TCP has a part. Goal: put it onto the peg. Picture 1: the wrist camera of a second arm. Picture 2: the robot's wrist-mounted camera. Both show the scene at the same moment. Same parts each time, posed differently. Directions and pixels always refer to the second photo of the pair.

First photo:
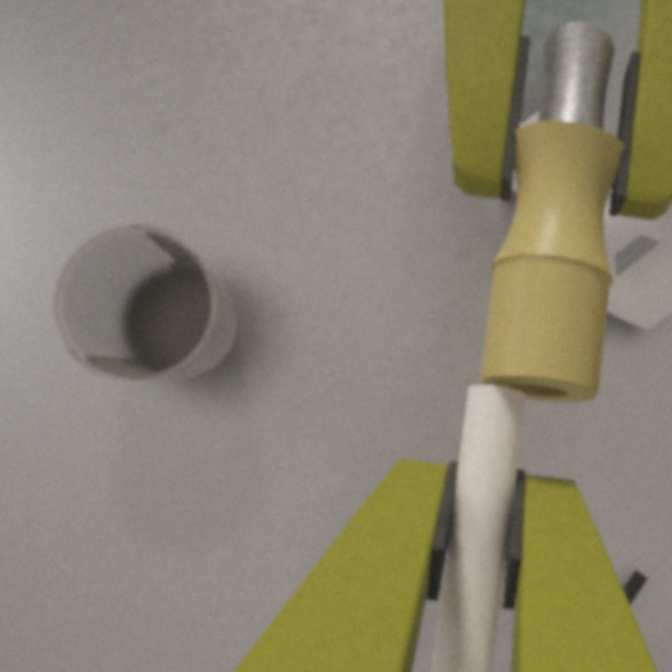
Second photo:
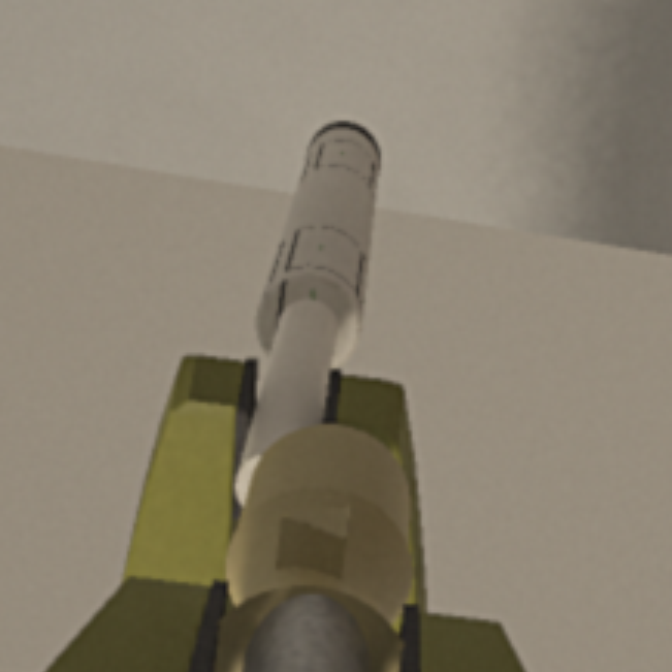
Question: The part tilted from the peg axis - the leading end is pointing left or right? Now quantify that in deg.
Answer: 0°
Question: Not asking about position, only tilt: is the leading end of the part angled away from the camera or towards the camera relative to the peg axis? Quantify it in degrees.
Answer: 0°
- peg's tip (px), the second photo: (274, 488)
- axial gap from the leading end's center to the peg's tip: 1 mm

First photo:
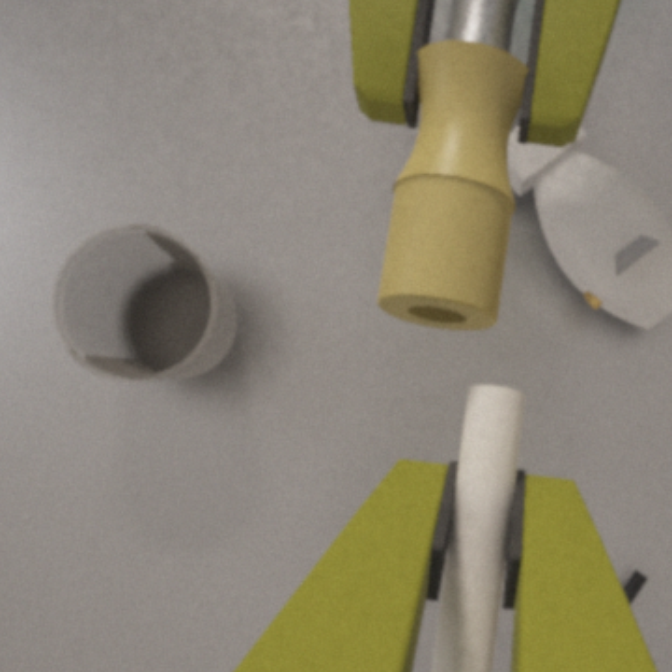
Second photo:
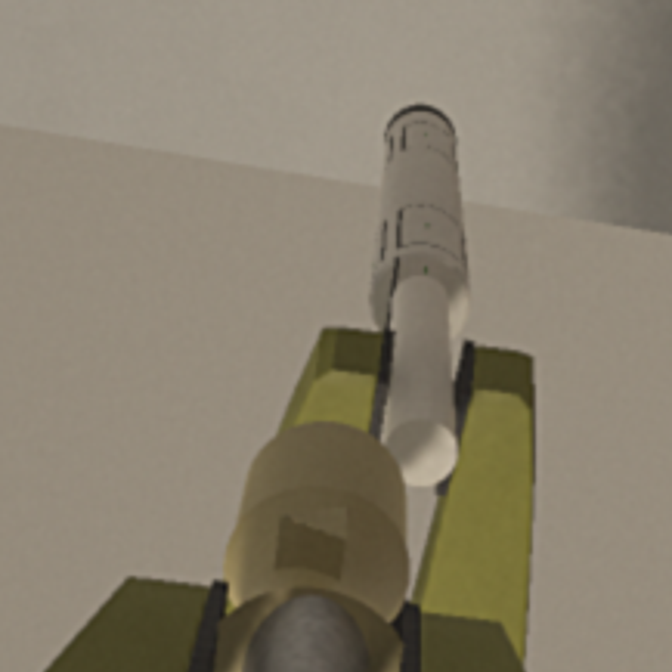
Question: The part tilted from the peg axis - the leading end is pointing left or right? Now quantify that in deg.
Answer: left, 1°
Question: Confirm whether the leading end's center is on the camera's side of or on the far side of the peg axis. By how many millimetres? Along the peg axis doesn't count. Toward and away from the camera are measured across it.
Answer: far side, 1 mm
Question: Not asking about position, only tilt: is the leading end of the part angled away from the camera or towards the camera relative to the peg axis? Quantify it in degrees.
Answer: 0°
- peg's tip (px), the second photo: (420, 452)
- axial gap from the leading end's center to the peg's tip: 9 mm

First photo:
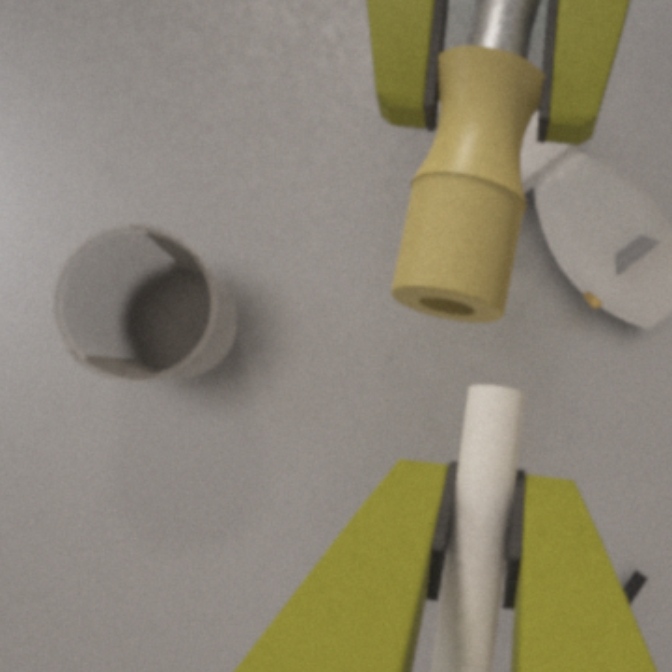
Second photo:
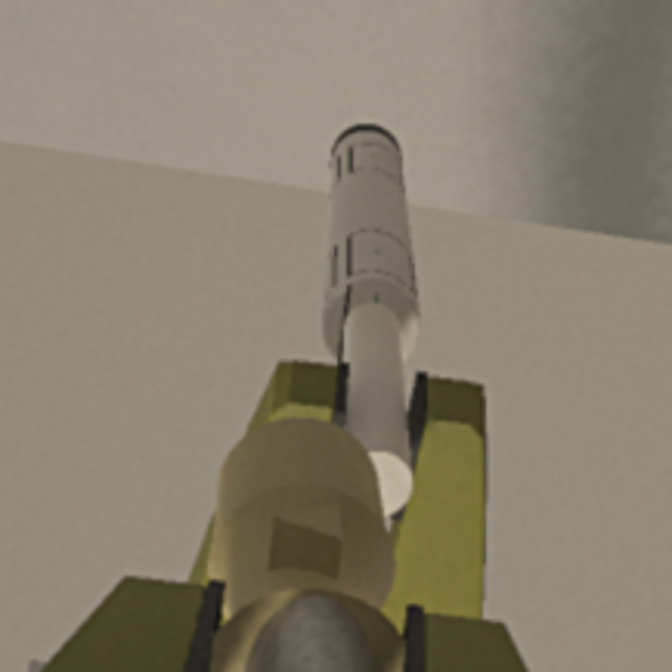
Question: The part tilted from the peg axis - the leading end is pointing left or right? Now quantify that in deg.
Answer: left, 3°
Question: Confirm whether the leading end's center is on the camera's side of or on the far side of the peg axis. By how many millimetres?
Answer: camera's side, 4 mm
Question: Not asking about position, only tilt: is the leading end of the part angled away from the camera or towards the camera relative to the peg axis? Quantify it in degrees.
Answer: towards, 1°
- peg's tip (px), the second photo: (376, 484)
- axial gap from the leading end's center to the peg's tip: 12 mm
